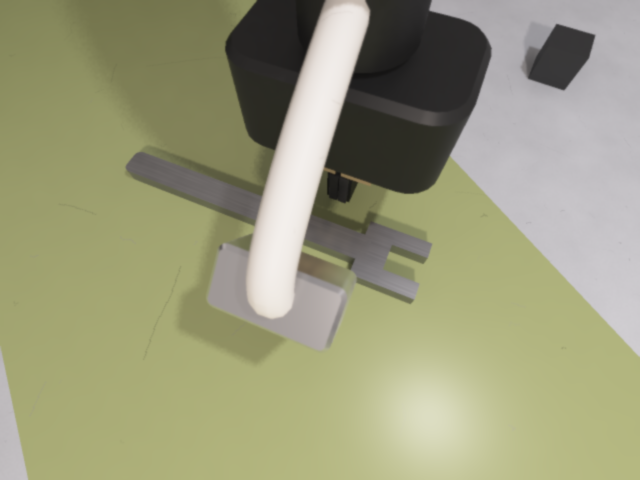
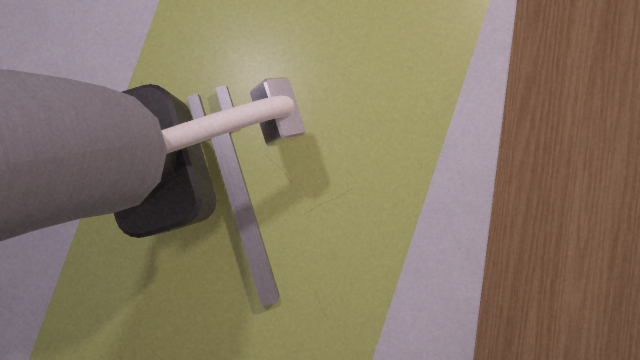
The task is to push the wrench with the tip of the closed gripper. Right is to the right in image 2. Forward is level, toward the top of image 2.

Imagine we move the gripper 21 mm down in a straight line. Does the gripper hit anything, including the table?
Yes.
